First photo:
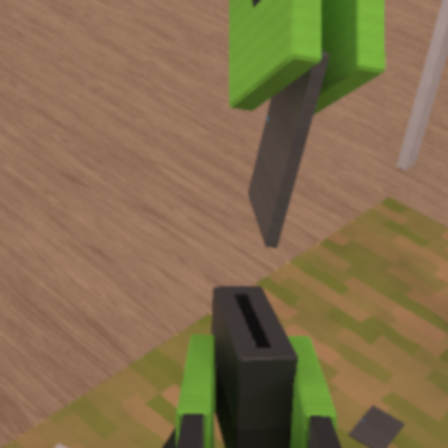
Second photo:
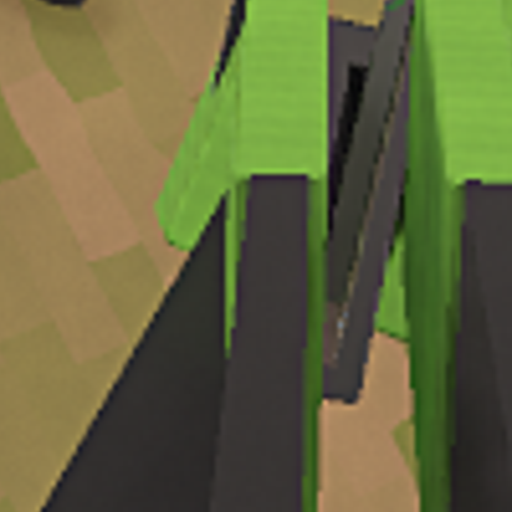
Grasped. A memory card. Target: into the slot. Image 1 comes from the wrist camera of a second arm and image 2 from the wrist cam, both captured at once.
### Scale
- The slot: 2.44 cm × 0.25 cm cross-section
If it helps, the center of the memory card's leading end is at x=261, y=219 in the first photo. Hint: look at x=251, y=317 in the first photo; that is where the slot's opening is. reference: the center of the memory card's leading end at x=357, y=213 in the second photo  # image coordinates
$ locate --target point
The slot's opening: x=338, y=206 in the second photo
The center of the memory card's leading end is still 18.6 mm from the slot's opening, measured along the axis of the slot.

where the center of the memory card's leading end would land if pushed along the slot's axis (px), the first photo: x=255, y=313
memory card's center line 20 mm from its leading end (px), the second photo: x=365, y=160
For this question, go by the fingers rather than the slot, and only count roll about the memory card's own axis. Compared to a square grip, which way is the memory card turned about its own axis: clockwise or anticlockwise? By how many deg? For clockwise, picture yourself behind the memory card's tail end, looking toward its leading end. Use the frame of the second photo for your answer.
12° clockwise
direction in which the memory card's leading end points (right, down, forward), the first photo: [-0.21, 0.86, 0.47]
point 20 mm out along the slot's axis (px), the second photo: x=378, y=191
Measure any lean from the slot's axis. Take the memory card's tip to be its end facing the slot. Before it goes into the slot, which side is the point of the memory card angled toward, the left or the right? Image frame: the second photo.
It's angled toward the right.
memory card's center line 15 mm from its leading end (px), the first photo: x=281, y=139
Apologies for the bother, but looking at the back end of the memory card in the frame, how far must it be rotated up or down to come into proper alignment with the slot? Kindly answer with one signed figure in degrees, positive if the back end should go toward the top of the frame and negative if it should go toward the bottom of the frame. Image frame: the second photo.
-8°
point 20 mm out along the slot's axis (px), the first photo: x=257, y=215
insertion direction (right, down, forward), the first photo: [-0.04, 0.91, 0.41]
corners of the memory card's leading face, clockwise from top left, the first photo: x=247, y=194, x=257, y=196, x=277, y=248, x=264, y=247
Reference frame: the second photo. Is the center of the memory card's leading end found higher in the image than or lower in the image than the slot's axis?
lower
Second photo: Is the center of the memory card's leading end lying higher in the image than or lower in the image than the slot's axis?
lower
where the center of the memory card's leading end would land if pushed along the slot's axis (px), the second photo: x=322, y=225
